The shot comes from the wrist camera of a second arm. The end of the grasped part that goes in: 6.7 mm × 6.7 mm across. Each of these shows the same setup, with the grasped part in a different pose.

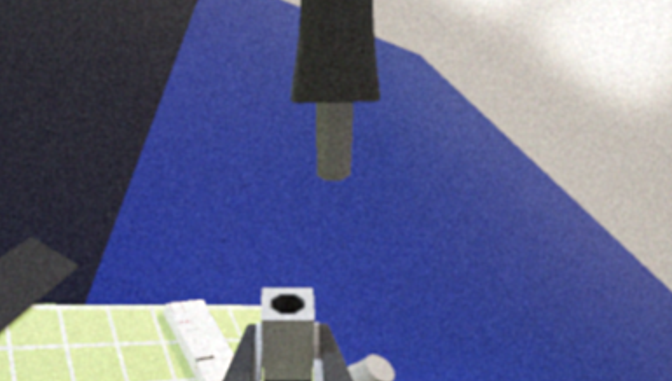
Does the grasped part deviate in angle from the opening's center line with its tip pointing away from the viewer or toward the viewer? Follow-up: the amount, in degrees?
Away, 8 degrees
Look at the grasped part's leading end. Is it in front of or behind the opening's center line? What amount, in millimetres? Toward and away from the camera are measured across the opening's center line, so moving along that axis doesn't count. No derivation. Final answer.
Behind, 4.1 mm
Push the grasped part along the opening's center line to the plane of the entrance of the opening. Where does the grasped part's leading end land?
(327, 293)

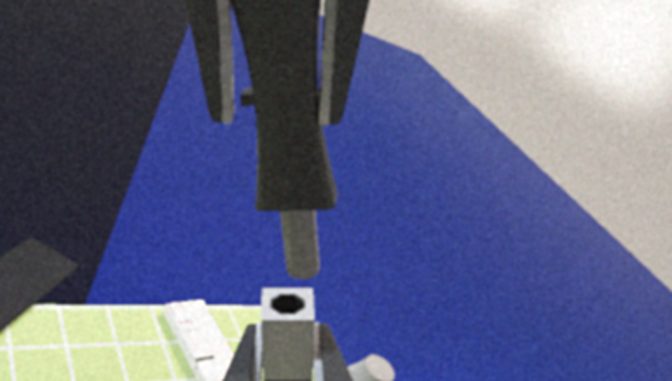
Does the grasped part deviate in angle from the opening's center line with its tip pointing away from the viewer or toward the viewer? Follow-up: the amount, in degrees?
Toward, 1 degree
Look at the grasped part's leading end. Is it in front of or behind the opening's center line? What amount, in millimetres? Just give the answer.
Behind, 0.5 mm
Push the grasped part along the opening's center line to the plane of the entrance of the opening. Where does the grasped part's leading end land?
(302, 302)

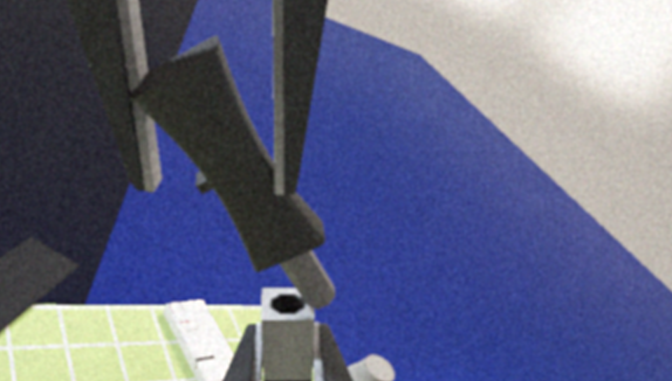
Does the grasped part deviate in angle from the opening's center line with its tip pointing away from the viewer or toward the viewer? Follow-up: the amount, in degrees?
Away, 11 degrees
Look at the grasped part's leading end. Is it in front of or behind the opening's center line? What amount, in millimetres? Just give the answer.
Behind, 0.3 mm
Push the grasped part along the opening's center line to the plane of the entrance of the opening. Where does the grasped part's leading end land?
(321, 303)

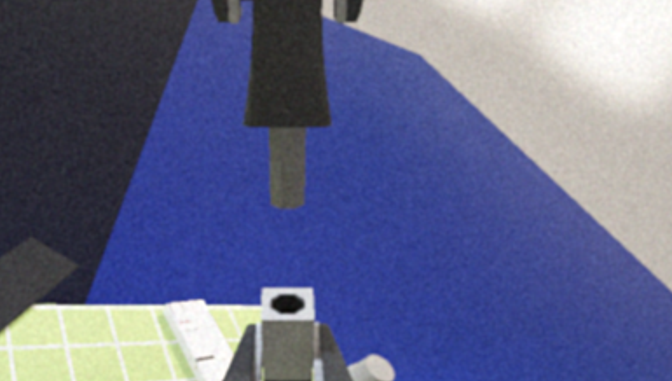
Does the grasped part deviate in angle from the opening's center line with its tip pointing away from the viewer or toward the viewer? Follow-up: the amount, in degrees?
0 degrees
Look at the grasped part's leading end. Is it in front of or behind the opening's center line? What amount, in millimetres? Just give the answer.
0.0 mm
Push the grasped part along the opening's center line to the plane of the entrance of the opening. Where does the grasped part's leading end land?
(287, 303)
